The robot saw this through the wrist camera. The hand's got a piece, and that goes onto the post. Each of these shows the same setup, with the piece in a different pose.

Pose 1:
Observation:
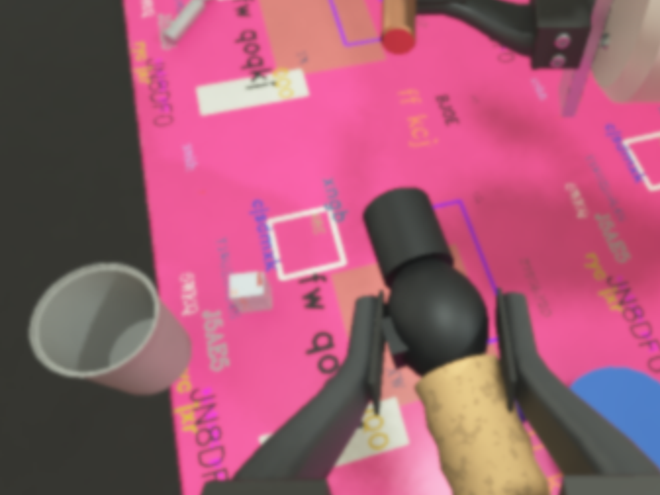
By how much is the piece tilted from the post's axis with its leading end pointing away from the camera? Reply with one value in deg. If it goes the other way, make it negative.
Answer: 3

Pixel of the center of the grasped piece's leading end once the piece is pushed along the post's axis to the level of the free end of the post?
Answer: (398, 41)

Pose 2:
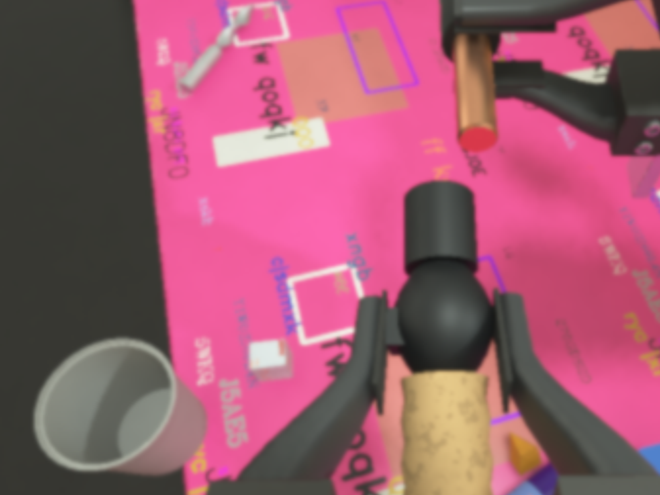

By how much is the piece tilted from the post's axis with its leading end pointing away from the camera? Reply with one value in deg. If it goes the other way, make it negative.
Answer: -7

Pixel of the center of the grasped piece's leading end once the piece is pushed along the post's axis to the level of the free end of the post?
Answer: (437, 149)

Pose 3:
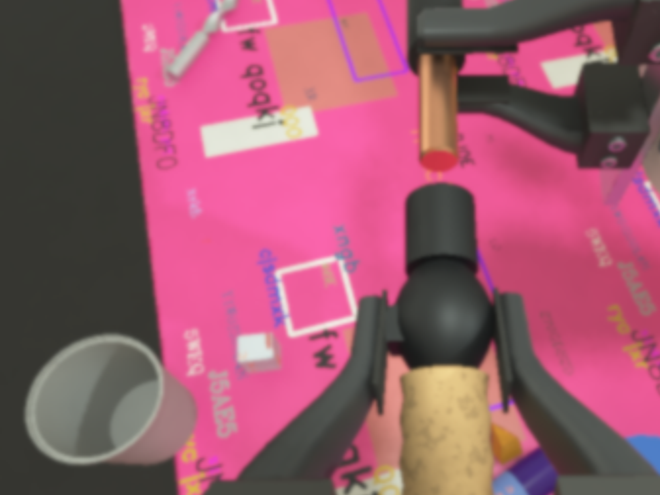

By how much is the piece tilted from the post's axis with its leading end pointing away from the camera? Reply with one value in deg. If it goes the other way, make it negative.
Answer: 0

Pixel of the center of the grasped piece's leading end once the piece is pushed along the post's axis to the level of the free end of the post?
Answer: (438, 161)

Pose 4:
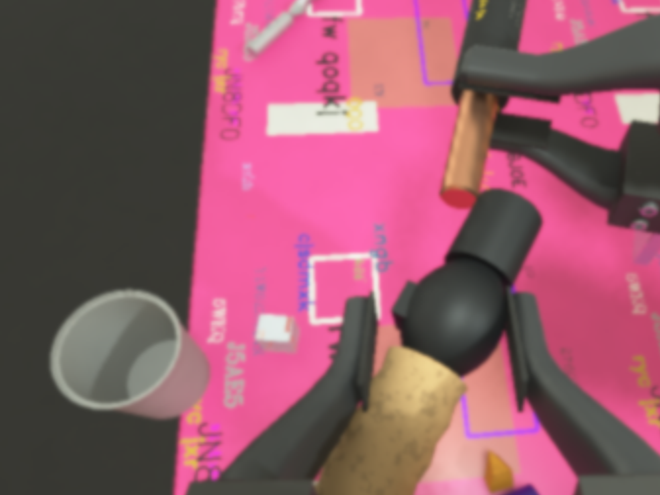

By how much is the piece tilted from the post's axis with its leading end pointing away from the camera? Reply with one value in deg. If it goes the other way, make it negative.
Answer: 0

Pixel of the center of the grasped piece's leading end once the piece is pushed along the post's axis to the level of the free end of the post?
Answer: (511, 200)

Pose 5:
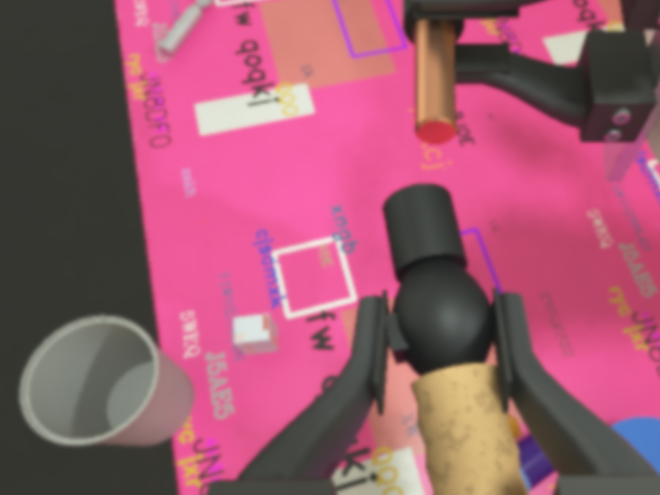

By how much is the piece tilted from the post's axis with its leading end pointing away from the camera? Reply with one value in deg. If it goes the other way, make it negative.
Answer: 1

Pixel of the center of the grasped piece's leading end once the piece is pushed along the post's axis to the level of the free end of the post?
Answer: (416, 149)

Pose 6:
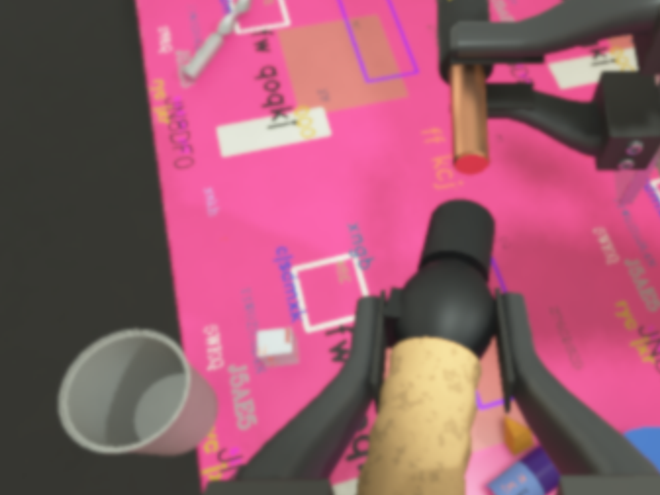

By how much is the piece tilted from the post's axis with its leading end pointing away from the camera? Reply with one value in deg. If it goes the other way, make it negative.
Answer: 19

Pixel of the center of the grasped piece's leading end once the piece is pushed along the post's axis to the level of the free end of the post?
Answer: (459, 164)

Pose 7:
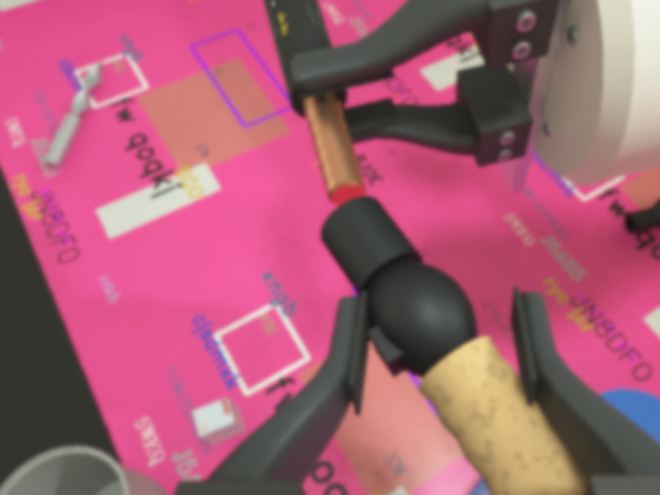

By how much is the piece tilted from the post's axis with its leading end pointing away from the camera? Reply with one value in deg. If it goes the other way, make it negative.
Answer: 1

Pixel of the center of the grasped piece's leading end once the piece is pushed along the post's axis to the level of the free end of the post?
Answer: (340, 185)

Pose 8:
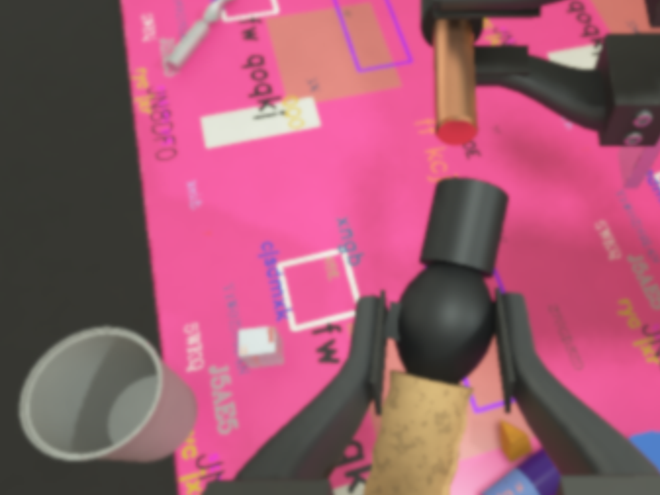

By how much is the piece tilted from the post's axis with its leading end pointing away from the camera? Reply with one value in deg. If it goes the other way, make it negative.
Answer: -15

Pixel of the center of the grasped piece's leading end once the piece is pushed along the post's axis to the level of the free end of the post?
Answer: (469, 139)
